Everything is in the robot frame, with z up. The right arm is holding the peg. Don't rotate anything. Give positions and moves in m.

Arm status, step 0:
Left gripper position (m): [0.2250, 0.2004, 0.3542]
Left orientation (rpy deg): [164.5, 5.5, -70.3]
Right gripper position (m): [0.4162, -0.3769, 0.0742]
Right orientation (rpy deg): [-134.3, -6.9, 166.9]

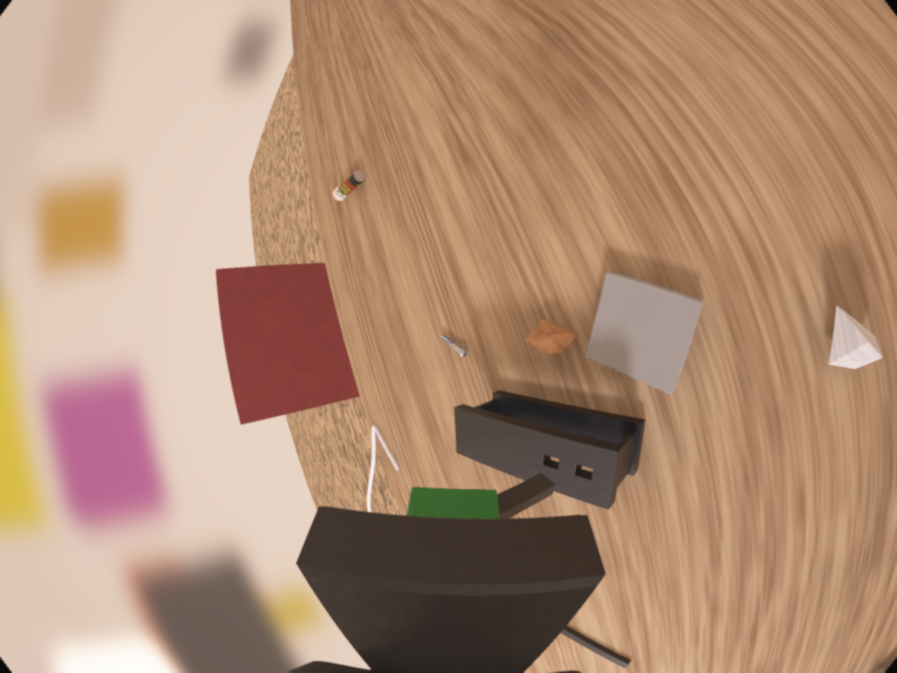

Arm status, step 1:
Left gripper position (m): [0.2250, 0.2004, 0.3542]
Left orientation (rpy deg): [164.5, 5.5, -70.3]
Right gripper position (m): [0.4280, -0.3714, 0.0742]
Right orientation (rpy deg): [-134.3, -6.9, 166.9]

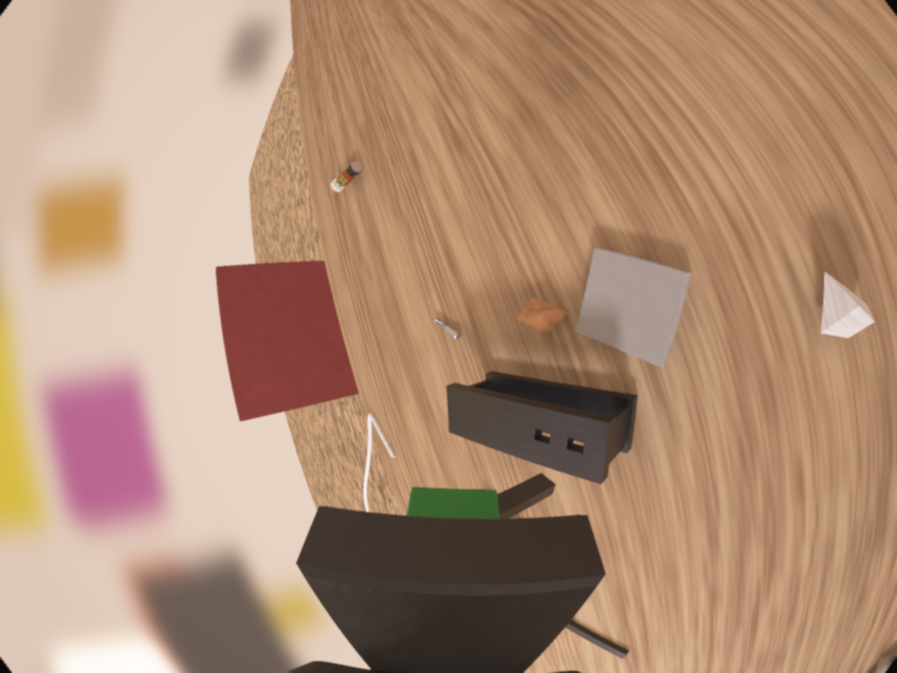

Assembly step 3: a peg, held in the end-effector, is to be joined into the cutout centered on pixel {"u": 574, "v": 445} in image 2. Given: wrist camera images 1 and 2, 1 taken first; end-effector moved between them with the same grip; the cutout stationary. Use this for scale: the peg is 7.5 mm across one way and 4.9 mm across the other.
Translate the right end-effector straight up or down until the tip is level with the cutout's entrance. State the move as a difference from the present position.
[0.0000, 0.0000, -0.0323]
